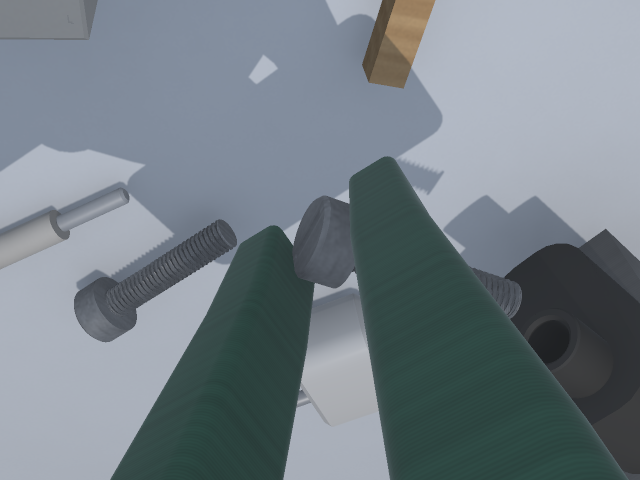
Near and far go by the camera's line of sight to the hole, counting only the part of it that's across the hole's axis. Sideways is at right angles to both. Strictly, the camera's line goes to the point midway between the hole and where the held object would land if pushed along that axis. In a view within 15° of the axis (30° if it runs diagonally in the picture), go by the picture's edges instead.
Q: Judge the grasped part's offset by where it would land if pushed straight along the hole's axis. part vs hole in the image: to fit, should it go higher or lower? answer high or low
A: low

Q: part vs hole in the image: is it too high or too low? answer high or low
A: high

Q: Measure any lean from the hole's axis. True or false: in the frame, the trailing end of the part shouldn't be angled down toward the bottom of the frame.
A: True

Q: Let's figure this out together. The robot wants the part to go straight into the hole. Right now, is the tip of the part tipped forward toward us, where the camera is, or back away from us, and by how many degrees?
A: Forward toward us, 11.7 degrees.

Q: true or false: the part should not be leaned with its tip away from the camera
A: false

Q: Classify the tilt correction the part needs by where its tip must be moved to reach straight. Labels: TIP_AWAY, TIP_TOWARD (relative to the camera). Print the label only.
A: TIP_AWAY

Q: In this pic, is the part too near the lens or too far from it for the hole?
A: Too far

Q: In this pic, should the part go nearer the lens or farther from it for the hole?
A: Nearer
